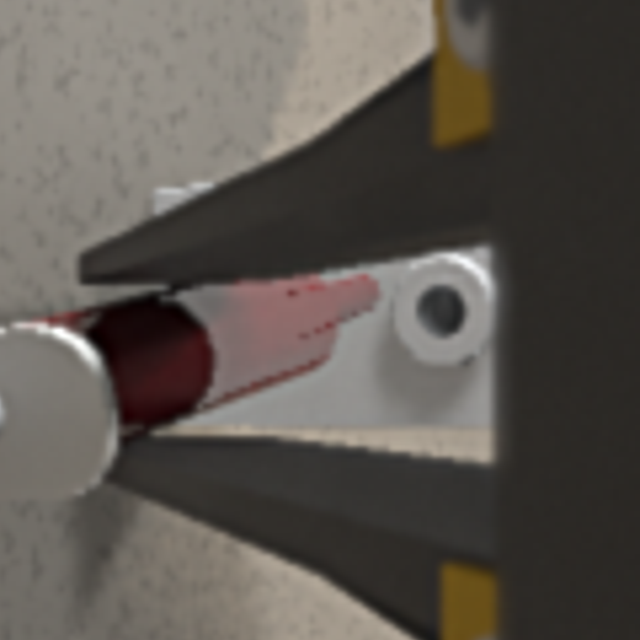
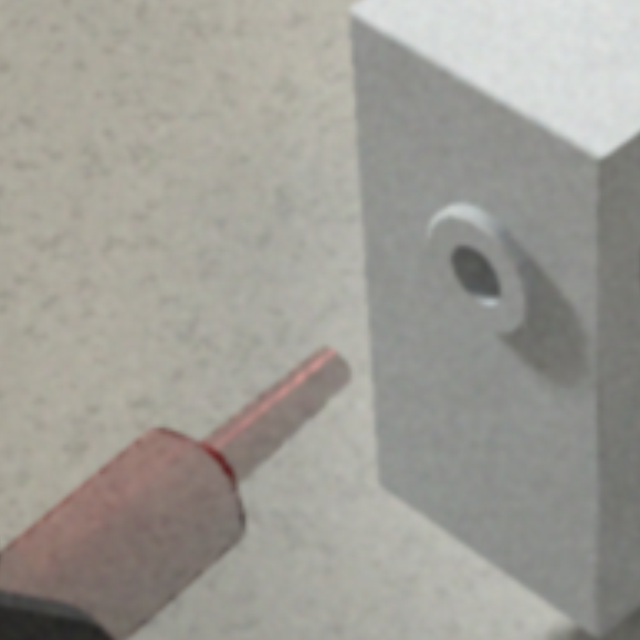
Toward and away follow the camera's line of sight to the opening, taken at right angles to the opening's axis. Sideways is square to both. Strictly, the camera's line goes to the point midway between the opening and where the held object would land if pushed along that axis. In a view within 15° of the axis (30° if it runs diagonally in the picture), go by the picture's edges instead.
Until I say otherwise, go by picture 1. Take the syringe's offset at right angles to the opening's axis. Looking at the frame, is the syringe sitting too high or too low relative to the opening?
Too high
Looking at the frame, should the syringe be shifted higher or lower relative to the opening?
Lower
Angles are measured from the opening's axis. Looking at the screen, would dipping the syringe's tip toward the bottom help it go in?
Yes
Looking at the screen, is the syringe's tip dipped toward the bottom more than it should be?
No
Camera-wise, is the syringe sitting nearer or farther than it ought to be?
farther
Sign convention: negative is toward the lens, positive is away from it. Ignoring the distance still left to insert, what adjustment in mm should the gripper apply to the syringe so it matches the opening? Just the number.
-2
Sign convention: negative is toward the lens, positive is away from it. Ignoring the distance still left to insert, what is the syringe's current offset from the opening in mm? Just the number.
2
